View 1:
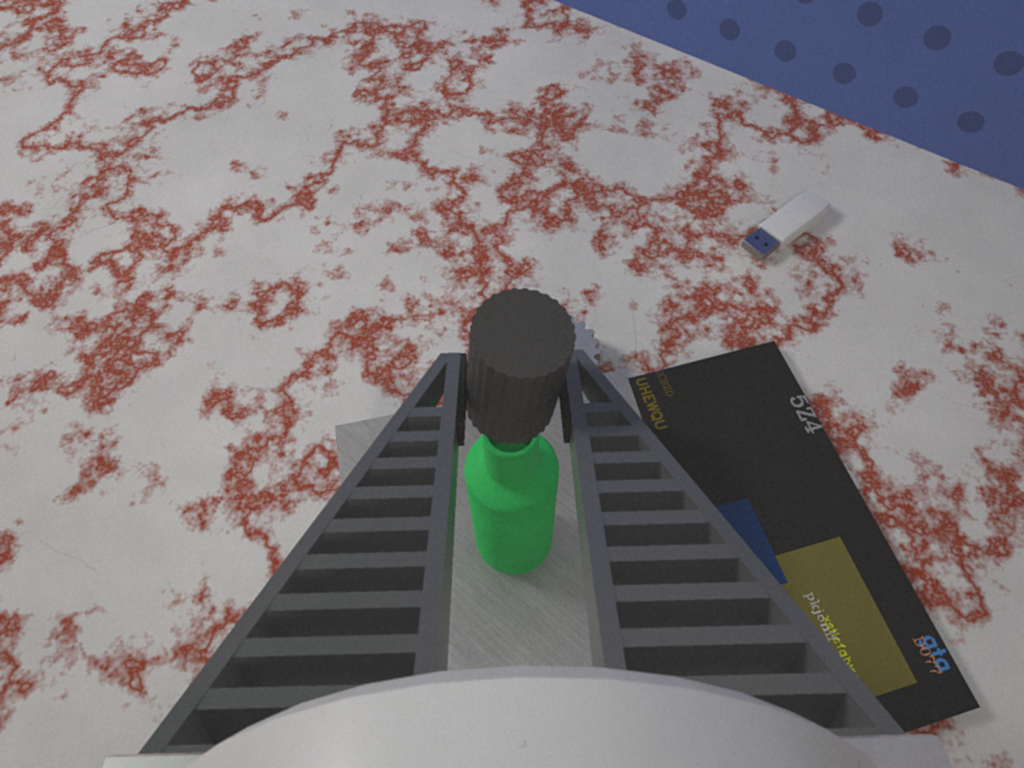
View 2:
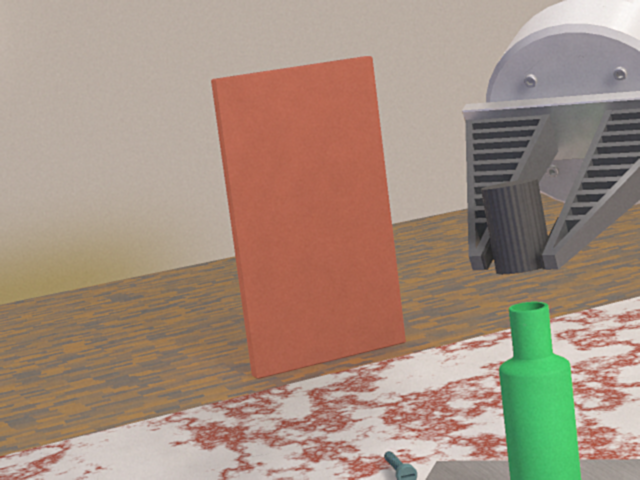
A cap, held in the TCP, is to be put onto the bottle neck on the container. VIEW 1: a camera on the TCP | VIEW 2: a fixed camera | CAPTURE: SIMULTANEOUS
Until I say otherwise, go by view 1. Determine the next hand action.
Tilt the cap's back end 6° to the left and 3° away from the viewer, pivoting on its bottom. Then slide it straight on.
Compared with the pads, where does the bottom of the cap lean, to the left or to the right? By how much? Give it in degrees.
6° left
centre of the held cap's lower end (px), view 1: (509, 403)
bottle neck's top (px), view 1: (510, 430)
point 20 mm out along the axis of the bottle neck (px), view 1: (508, 386)
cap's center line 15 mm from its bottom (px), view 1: (516, 368)
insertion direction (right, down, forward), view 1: [0.01, 0.51, 0.86]
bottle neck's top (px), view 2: (528, 306)
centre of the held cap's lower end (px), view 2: (524, 268)
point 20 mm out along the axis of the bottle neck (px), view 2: (522, 247)
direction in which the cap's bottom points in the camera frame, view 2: [0.19, 0.98, 0.09]
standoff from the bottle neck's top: 1.29 cm
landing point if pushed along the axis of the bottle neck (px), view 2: (528, 306)
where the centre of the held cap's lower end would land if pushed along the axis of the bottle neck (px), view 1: (510, 430)
